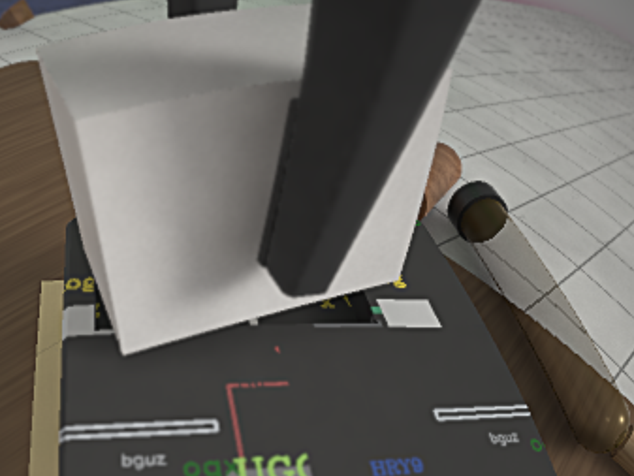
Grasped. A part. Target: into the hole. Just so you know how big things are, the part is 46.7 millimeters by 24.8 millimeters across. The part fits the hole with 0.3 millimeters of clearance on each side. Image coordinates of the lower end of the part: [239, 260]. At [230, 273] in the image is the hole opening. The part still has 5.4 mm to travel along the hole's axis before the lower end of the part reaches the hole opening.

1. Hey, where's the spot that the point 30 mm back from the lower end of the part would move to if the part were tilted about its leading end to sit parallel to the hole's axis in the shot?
[260, 88]
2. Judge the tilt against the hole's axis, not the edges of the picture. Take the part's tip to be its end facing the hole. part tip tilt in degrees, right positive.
4
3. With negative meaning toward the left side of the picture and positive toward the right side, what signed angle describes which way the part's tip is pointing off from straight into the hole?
+4°
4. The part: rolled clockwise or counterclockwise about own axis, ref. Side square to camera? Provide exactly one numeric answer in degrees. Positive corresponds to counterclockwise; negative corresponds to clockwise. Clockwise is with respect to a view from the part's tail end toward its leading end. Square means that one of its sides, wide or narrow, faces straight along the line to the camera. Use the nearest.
25
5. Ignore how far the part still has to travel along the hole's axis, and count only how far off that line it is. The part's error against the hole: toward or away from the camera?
Toward
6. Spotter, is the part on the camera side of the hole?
Yes
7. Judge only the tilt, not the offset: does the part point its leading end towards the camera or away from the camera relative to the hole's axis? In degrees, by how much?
away, 5°
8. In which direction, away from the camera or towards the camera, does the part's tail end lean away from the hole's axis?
towards
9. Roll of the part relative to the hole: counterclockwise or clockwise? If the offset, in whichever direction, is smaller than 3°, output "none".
counterclockwise
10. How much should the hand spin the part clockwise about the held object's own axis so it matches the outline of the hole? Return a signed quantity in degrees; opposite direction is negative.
13
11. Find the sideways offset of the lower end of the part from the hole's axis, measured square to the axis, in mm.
3.2 mm
